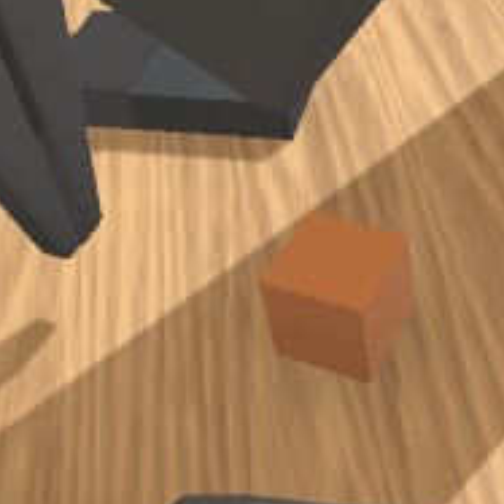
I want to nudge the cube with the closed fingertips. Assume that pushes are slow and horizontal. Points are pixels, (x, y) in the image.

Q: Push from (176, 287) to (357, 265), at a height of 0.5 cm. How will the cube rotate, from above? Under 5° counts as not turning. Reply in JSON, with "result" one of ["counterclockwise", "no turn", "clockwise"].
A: {"result": "clockwise"}

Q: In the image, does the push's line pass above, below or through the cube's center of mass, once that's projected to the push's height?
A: Above it

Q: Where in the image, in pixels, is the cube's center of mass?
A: (340, 296)
